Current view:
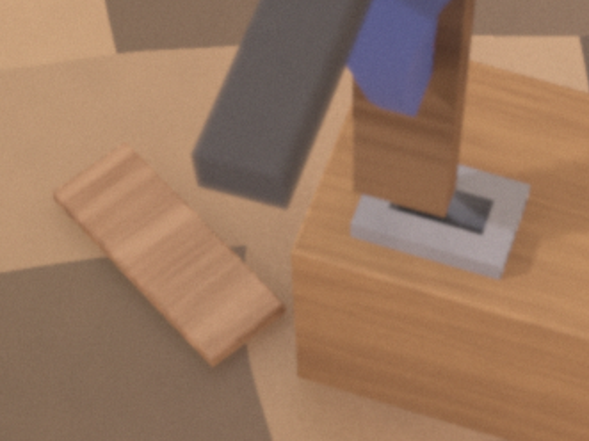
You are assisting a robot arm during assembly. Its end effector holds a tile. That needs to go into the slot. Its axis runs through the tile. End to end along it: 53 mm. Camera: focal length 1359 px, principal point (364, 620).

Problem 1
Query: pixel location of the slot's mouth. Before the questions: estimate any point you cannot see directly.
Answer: (441, 204)

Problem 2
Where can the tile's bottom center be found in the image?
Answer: (404, 190)

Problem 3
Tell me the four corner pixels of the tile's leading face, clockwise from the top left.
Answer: (365, 162), (456, 187), (444, 218), (353, 192)

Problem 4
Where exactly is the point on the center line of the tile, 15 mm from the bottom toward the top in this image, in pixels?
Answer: (407, 131)

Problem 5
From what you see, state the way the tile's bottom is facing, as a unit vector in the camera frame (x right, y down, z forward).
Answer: [0.00, 0.34, 0.94]

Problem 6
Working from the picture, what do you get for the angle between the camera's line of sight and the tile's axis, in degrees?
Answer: 37°

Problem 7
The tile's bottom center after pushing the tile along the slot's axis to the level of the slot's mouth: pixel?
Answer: (402, 225)

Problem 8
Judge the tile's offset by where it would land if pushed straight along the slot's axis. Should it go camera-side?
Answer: No.

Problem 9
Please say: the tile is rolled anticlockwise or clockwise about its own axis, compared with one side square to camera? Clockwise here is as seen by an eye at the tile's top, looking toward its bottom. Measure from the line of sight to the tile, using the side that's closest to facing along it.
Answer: Clockwise

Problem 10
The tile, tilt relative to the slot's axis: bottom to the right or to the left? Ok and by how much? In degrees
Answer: Right, 1°

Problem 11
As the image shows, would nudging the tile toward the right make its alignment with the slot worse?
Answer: No

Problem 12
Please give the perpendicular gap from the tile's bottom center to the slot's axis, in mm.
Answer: 8.5 mm
